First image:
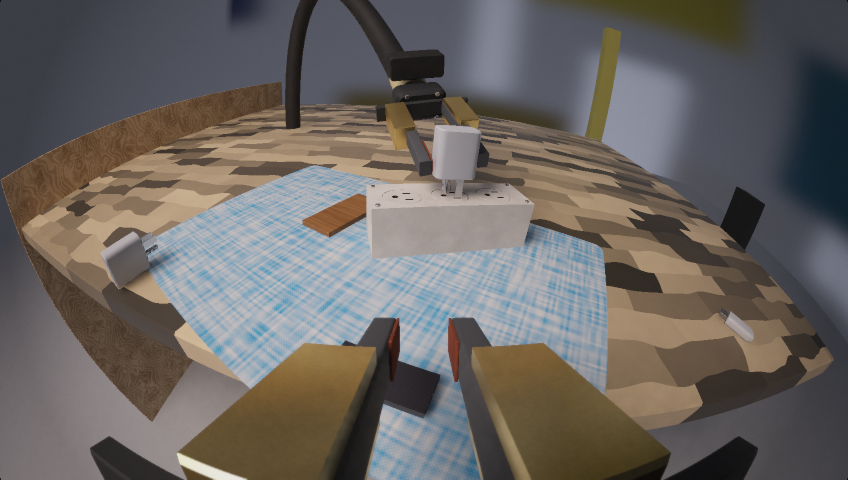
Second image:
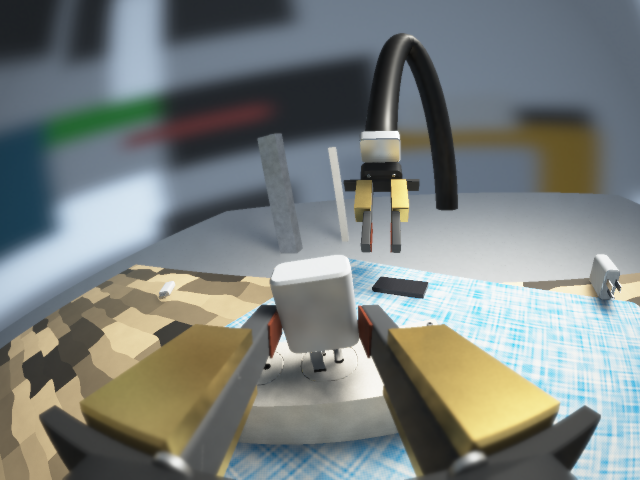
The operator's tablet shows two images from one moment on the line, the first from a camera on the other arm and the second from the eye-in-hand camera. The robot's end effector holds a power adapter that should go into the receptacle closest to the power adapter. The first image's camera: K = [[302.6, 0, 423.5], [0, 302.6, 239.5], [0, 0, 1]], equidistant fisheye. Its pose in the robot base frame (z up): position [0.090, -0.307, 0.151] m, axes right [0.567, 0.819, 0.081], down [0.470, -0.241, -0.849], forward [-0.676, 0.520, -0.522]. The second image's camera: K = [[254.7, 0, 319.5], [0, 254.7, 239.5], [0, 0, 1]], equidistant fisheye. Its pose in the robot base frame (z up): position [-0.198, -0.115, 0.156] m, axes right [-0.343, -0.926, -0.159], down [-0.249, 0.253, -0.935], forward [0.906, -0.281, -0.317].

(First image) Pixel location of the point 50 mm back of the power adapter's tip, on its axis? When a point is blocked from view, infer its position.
(457, 138)

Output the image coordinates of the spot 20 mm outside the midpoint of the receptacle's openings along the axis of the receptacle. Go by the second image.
(323, 336)

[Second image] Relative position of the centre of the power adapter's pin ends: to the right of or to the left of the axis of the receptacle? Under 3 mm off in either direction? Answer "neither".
neither

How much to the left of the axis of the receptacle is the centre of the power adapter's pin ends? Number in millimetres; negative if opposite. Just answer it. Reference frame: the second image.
0.0

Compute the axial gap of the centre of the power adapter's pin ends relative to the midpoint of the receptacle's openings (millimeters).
1.6 mm

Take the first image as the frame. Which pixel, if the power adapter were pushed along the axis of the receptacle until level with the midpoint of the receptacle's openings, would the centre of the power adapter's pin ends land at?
(449, 195)

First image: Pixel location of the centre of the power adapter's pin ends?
(450, 193)

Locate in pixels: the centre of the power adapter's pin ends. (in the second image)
(328, 359)

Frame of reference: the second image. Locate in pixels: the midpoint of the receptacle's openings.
(329, 361)

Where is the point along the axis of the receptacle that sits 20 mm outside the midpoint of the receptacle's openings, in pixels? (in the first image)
(452, 174)

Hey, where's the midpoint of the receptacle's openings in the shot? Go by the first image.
(449, 195)

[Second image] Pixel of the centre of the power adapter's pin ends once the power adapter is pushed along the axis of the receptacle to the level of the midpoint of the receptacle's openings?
(329, 361)

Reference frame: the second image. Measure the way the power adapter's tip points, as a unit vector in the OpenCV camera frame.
[0.16, 0.93, 0.32]
